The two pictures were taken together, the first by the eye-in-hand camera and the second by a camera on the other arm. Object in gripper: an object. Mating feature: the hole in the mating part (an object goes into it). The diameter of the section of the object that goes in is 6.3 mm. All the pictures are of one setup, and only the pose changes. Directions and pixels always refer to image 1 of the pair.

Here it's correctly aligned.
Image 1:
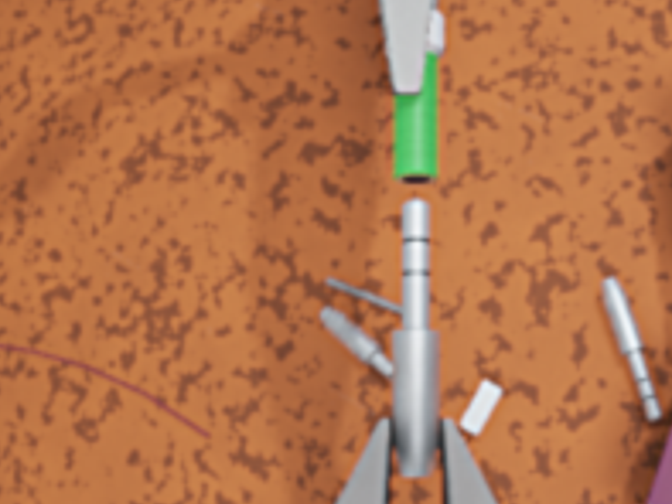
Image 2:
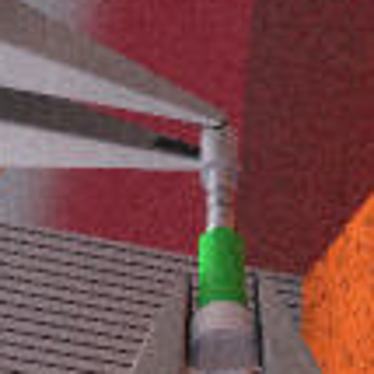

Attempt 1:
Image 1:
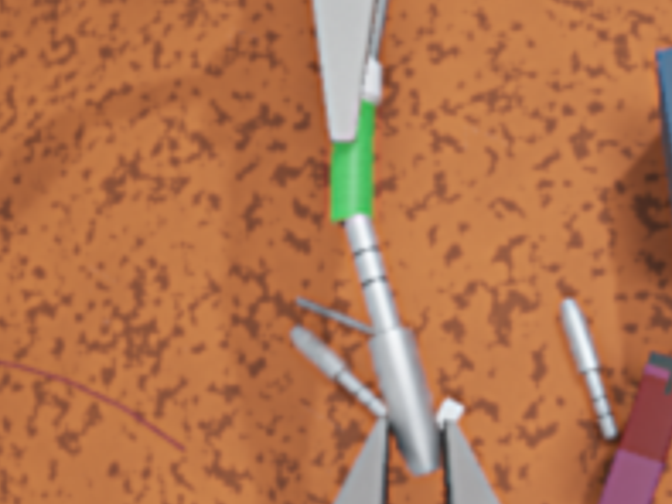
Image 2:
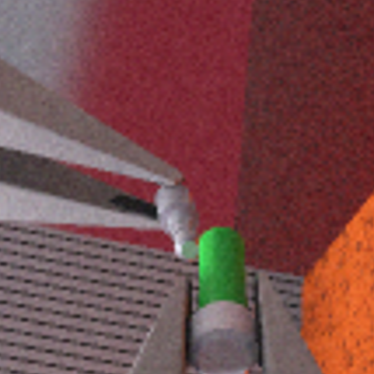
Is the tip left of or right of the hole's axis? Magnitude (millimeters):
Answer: 1.1 mm right

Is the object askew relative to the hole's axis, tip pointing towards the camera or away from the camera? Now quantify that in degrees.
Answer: 8° away

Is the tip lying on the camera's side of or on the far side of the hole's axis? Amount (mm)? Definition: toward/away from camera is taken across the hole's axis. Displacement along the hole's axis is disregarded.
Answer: 7.7 mm to the camera's side

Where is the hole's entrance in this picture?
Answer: (351, 223)

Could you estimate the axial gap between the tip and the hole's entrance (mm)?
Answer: 0.8

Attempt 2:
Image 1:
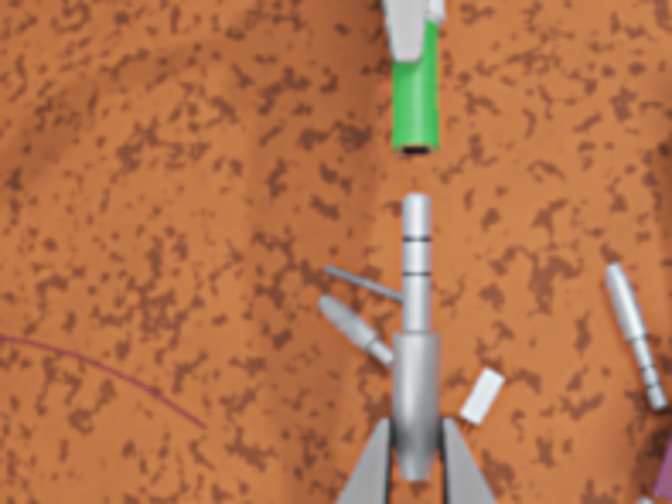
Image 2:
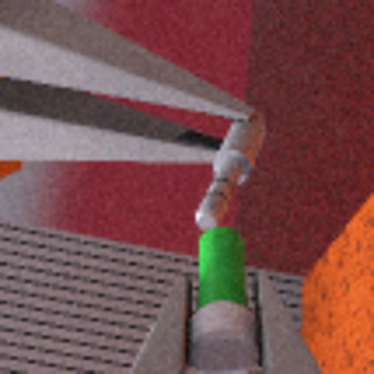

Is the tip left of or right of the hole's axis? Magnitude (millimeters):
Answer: 0.2 mm right

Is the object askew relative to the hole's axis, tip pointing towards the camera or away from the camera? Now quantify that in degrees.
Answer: 13° towards

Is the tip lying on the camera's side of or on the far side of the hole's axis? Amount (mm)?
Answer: 3.4 mm to the camera's side

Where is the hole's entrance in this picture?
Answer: (415, 150)

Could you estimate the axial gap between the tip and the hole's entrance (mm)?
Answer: 11.6

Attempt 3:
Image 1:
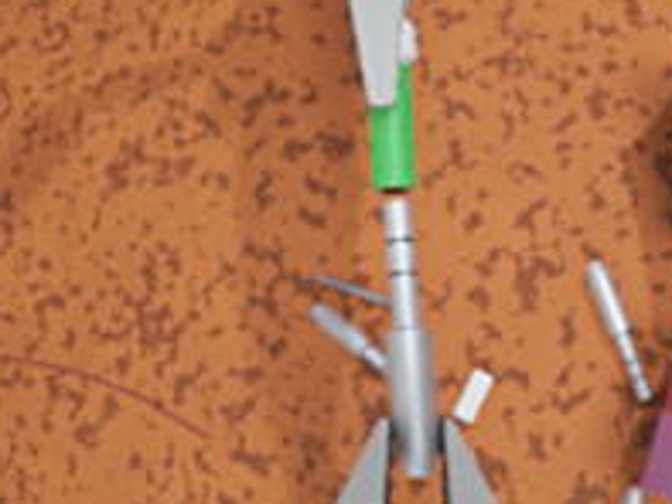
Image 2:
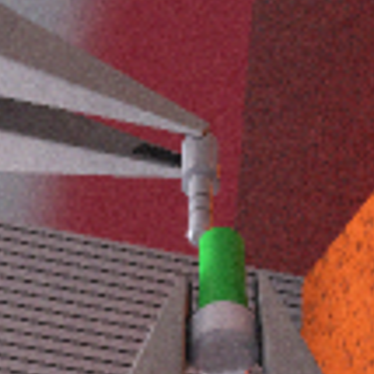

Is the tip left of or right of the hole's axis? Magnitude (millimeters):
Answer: 0.2 mm right

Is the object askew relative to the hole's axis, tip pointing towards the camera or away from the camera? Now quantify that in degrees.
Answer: 1° away

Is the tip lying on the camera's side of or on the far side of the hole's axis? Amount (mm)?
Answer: 4.9 mm to the camera's side

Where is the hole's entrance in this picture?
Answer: (395, 190)

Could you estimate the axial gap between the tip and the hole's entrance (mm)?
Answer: 4.1

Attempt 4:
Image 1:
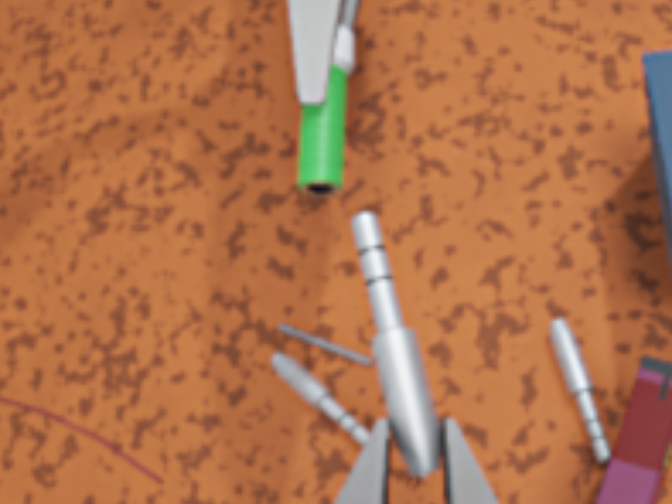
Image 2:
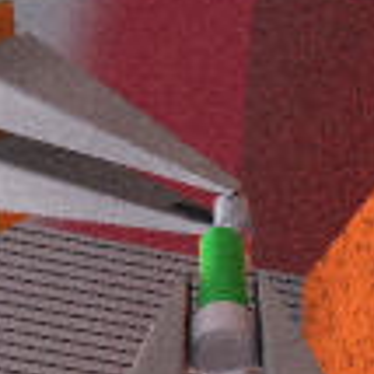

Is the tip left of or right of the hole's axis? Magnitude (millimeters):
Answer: 10.1 mm right

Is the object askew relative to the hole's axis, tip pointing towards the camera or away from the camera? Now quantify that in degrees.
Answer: 2° away

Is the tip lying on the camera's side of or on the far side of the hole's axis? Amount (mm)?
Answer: 3.5 mm to the far side

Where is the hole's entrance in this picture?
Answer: (320, 188)

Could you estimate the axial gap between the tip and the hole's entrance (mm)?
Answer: 5.4
